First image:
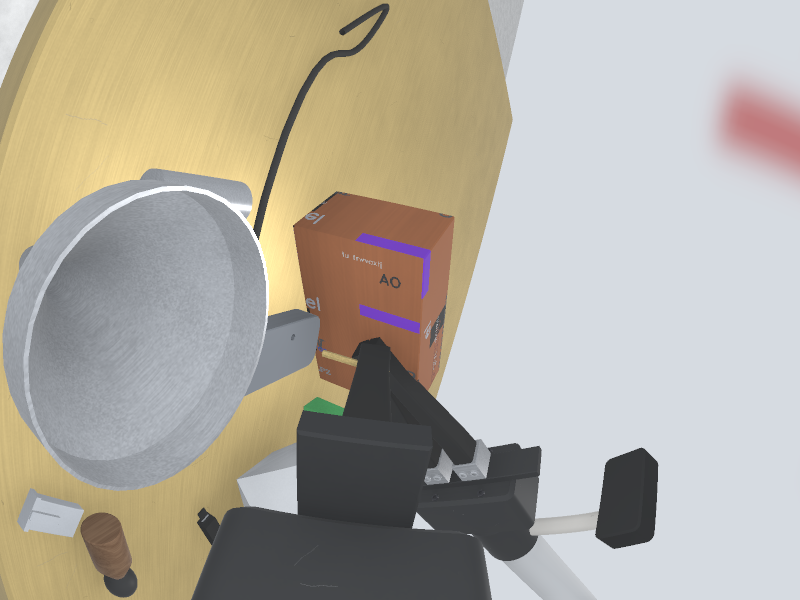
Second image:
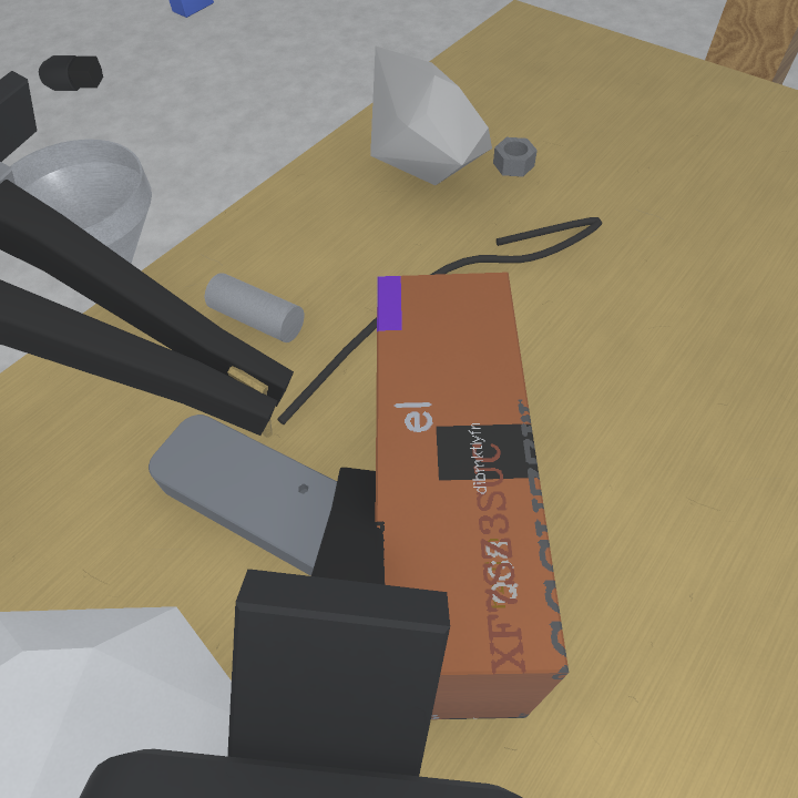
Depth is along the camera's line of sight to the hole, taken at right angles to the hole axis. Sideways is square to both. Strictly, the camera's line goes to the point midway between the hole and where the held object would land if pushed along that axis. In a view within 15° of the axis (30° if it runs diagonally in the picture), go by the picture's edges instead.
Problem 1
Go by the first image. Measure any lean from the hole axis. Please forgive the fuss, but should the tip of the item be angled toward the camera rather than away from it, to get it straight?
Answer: No

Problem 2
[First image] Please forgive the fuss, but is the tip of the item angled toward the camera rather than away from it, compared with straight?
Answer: Yes

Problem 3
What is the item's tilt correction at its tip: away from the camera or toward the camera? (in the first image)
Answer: The tip needs 9° away from the camera.

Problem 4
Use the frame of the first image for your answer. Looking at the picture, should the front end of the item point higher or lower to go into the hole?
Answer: higher

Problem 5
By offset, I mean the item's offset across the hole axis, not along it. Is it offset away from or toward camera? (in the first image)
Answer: Toward

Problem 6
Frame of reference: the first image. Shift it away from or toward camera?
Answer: Away
